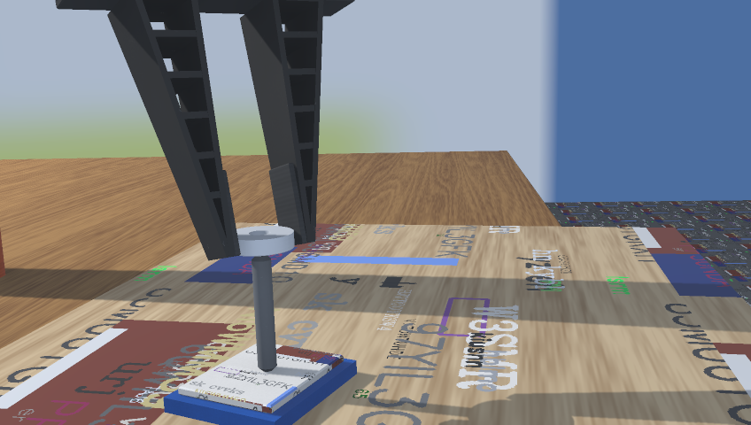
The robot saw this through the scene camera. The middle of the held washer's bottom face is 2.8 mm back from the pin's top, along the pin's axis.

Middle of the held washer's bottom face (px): (260, 248)
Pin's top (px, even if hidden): (261, 255)
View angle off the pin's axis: 77°
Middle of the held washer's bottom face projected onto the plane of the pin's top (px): (260, 255)
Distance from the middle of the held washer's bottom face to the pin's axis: 0.1 mm
